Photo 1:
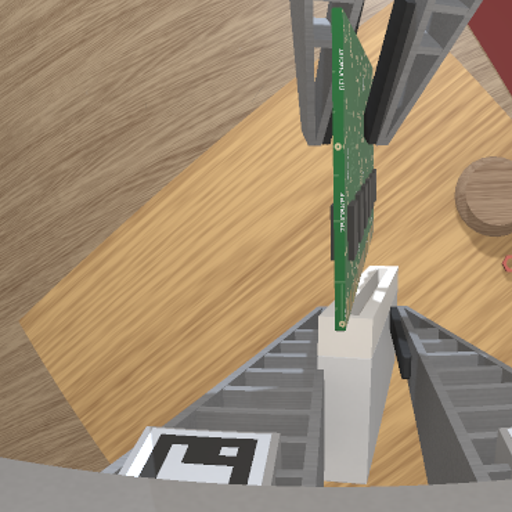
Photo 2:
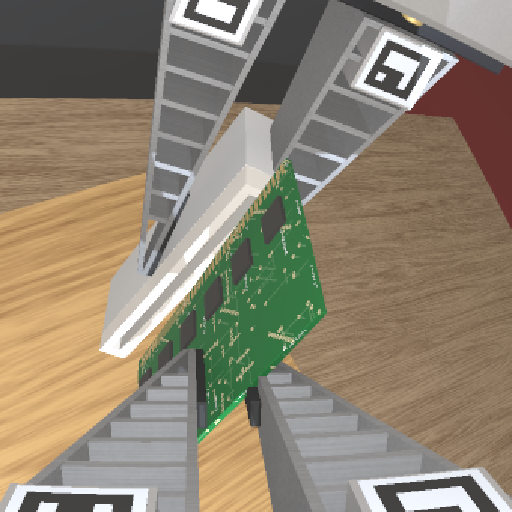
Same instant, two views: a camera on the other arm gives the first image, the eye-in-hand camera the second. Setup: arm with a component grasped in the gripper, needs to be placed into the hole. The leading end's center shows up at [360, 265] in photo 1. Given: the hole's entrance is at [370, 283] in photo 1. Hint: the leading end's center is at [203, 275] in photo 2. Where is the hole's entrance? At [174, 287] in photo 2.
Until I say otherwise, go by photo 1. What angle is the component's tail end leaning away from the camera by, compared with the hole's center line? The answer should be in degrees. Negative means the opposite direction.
-7.9
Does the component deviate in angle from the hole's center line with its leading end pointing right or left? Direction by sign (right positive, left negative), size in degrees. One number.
+1.5
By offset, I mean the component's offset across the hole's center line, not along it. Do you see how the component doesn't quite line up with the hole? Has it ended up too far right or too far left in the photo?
It's ended up too far left.
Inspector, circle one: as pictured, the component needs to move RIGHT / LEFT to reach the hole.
Right
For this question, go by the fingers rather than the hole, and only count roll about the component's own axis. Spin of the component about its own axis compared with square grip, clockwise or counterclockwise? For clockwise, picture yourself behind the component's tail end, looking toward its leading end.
clockwise
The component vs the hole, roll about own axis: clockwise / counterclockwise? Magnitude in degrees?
2.3° counterclockwise
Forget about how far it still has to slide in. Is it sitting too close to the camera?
Yes
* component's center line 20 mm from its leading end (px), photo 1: [360, 174]
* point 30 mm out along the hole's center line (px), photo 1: [373, 162]
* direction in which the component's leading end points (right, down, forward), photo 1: [0.01, 0.99, 0.14]
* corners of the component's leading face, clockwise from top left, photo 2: [280, 163], [286, 166], [145, 358], [141, 357]
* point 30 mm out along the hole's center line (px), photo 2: [165, 377]
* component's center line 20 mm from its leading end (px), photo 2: [206, 332]
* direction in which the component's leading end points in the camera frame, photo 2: [-0.02, -0.67, 0.74]
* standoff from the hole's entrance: 6.0 mm
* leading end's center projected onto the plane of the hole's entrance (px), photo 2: [204, 258]
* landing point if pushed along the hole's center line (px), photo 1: [359, 293]
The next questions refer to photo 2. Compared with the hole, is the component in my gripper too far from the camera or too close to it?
It's too close to the camera.
